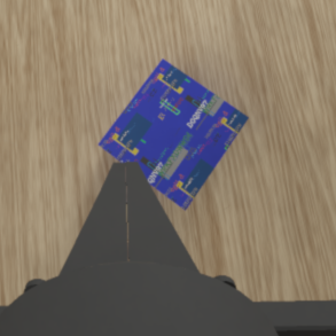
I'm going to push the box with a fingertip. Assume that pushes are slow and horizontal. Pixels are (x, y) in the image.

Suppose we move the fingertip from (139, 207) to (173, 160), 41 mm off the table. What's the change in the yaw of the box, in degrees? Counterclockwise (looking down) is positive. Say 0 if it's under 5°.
17
